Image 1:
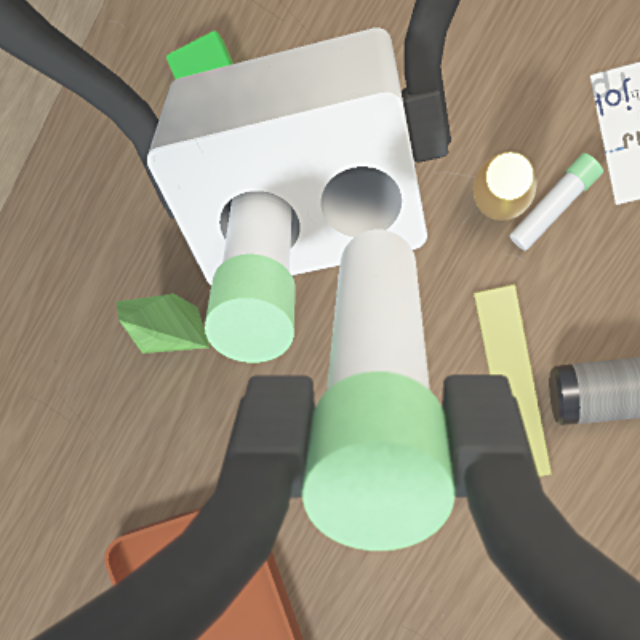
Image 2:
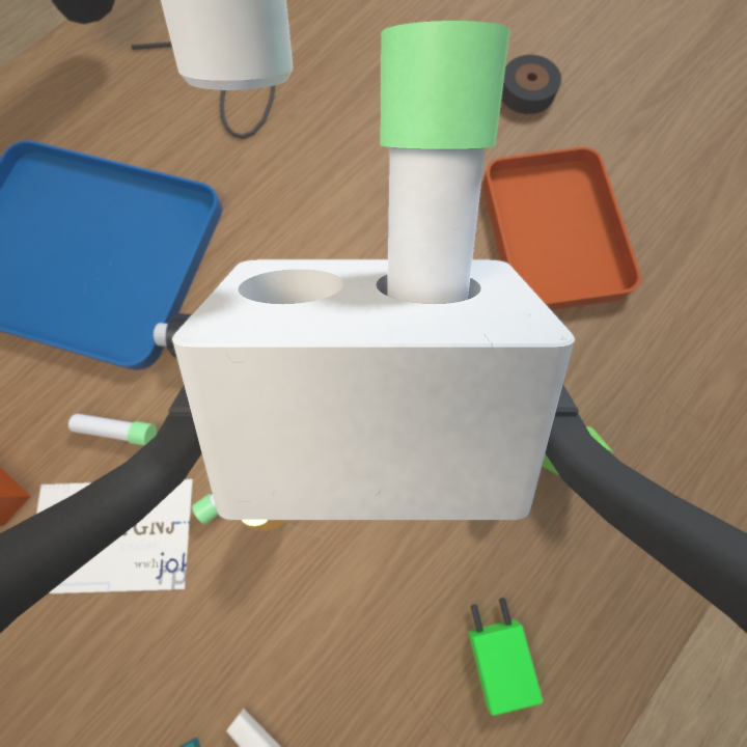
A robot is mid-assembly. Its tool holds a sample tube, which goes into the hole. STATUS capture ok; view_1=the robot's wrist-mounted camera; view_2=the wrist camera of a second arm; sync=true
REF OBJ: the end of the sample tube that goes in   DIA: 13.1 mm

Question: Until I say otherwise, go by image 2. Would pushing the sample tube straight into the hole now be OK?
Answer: Not yet. Swing the sample tube's rear end 2° right and 13° farther from the camera, pivoting on its tip. Shift the sample tube 4.0 mm right and 4.4 mm farther from the camera. Then slide it straight in.
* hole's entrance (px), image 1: [361, 203]
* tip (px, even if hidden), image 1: [377, 263]
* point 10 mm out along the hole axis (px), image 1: [363, 232]
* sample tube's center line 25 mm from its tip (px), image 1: [378, 336]
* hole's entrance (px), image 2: [291, 284]
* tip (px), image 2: [238, 78]
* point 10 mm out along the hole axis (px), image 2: [285, 220]
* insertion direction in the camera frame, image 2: [0.00, 0.86, 0.51]
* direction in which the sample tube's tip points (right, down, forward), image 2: [-0.01, 0.72, 0.69]
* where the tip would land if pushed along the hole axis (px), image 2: [267, 296]
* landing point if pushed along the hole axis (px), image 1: [370, 178]
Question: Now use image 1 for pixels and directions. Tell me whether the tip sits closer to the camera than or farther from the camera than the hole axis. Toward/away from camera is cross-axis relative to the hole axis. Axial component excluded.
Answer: closer
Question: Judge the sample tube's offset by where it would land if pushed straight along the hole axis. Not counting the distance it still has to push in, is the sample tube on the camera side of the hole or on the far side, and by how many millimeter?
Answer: On the camera side, 5.5 mm.
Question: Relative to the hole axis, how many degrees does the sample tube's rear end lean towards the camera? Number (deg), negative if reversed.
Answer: 13
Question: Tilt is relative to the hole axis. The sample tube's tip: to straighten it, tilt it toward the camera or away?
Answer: Toward, by 13°.
